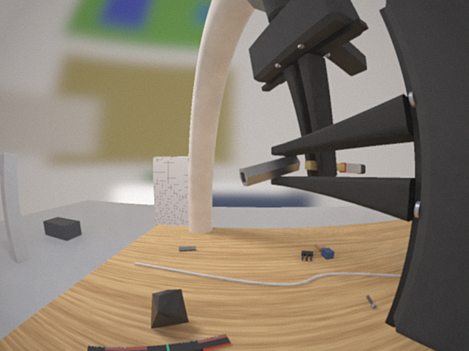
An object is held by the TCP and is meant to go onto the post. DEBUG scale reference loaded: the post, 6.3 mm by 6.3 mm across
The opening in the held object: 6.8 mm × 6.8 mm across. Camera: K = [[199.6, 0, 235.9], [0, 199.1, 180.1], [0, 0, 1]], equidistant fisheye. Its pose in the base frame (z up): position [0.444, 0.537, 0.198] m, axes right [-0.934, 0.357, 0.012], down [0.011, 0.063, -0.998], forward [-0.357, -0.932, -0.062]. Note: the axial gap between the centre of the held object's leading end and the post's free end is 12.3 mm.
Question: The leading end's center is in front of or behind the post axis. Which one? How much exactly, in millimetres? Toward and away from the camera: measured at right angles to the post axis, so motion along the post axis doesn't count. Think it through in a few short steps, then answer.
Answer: Leading end at [295, 162], post at [307, 165]
Gap along the axis ≈ 12.3 mm
Pushed straight on, it lands at [307, 163]
Its miss has a component of 0.1 px toward the viewer
Scale that way ≈ 0.86 px/mm
Offset = 0.1 / 0.86 = 0.1 mm
Answer: In front, 0.1 mm

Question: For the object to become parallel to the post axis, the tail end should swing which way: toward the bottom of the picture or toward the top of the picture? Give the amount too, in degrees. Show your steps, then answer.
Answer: Leading end at [295, 162]
30 mm back along its center line: [259, 172]
If it were straight, that would be at [258, 160]
The difference has a component of 12.6 px toward the bottom of the picture
At about 1.54 px/mm, that's 12.6 / 1.54 = 8.2 mm
Its tail end leans asin(8.2 / 30) = 16° that way, so its leading end points toward the top of the picture
Answer: Up, 16 deg

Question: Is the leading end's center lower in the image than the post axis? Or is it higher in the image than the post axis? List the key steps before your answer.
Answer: Leading end at [295, 162], post at [307, 165]
Gap along the axis ≈ 12.3 mm
Pushed straight on, it lands at [307, 163]
Its miss has a component of 1.7 px toward the top of the picture
Scale that way ≈ 1.33 px/mm
Offset = 1.7 / 1.33 = 1.3 mm
Answer: Higher

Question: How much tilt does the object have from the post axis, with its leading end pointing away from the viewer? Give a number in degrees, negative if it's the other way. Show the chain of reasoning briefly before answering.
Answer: Leading end at [295, 162]
30 mm back along its center line: [259, 172]
If it were straight, that would be at [258, 160]
The difference has a component of 0.0 px toward the viewer
At about 0.71 px/mm, that's 0.0 / 0.71 = 0.0 mm
Its tail end leans asin(0.0 / 30) = 0° that way
Answer: 0

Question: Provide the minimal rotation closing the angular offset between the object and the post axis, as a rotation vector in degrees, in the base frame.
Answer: [0, -16, 1]

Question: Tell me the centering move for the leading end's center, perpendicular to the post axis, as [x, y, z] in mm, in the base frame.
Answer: [0.0, -0.2, -1.3]

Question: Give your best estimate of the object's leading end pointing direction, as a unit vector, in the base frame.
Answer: [-0.97, 0.01, 0.26]

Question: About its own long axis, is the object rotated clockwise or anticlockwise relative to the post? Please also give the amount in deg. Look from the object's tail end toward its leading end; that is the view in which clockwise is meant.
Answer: 0 deg

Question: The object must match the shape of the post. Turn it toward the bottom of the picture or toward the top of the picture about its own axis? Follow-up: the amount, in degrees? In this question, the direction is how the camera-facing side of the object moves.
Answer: 0 deg
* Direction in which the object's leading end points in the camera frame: [0.91, -0.26, 0.32]
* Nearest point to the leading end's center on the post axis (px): [294, 164]
